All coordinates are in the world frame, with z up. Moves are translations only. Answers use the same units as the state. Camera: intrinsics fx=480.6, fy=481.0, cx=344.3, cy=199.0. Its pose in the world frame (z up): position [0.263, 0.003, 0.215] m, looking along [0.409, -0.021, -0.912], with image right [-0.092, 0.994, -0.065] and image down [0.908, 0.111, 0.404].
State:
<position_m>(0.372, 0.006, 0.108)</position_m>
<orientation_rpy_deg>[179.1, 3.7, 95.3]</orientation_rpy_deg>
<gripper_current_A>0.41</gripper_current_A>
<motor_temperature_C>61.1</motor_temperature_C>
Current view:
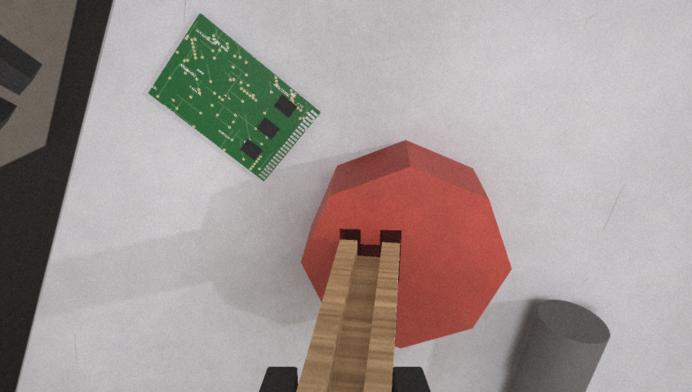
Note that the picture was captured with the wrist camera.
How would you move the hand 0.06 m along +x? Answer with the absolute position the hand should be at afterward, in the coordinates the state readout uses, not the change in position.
(0.432, 0.006, 0.108)
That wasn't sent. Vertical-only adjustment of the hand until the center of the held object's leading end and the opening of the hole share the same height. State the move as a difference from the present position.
(0.000, 0.000, -0.007)
